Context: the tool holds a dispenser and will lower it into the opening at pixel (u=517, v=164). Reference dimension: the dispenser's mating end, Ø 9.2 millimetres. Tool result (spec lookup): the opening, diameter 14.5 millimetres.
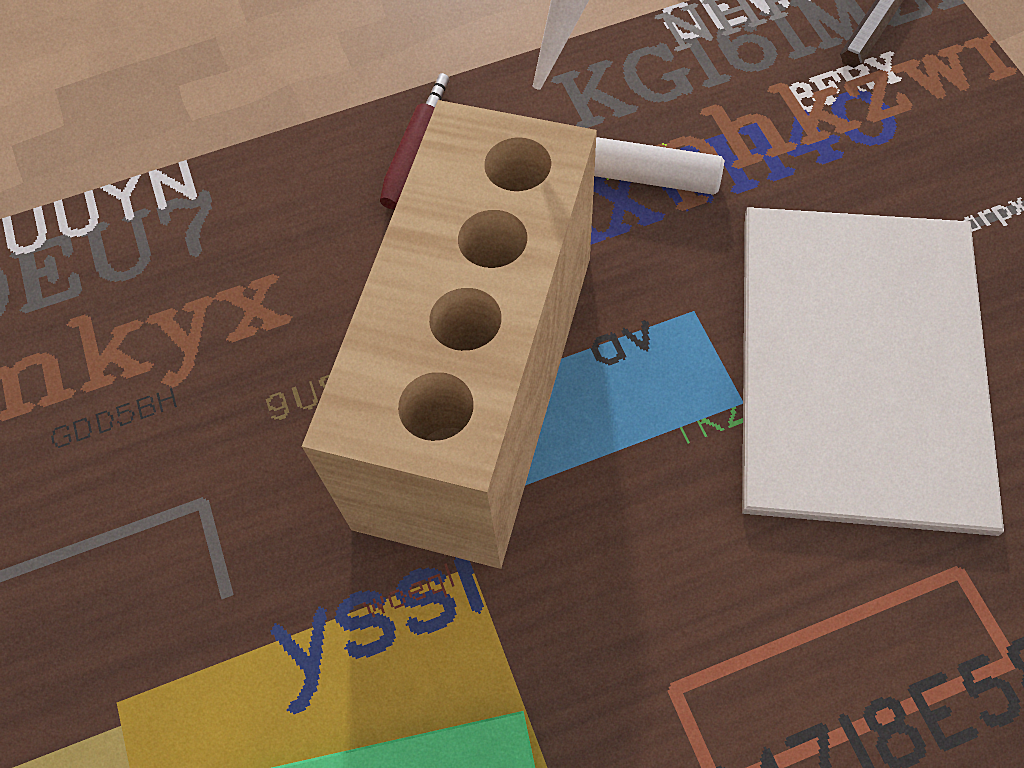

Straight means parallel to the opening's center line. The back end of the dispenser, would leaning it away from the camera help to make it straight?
No
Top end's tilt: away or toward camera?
away
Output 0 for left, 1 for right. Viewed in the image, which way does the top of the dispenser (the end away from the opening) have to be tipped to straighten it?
0
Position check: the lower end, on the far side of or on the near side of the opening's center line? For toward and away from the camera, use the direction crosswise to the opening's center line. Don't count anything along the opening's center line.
Far side
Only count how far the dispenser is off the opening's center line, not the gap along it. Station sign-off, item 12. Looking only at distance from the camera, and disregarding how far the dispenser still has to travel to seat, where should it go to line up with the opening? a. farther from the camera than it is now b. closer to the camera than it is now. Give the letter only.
b
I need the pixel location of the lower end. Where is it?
[536, 87]
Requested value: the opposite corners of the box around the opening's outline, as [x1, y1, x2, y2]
[484, 137, 551, 191]
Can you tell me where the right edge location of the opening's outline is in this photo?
[551, 162]
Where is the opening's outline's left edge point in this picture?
[484, 165]
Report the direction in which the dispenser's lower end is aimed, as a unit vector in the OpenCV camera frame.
[-0.33, 0.73, 0.60]
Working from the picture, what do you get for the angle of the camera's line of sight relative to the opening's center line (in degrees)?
38.6°
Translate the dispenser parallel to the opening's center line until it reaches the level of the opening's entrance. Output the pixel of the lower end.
[537, 116]
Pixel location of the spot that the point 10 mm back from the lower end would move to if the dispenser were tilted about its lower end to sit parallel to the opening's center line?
[535, 52]
